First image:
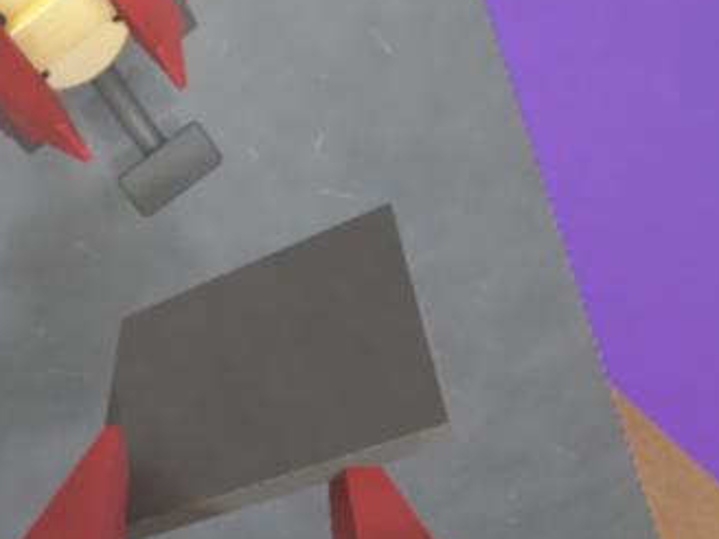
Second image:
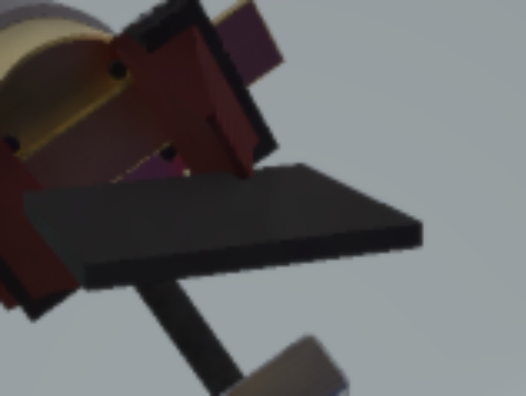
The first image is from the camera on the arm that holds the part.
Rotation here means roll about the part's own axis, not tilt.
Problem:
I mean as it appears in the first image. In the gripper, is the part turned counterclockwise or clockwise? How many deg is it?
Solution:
counterclockwise, 29°
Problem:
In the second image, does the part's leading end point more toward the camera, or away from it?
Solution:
toward
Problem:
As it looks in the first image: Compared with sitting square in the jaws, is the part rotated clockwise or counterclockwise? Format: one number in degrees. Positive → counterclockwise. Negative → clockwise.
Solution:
29
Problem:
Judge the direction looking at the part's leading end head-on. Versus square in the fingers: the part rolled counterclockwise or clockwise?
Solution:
clockwise
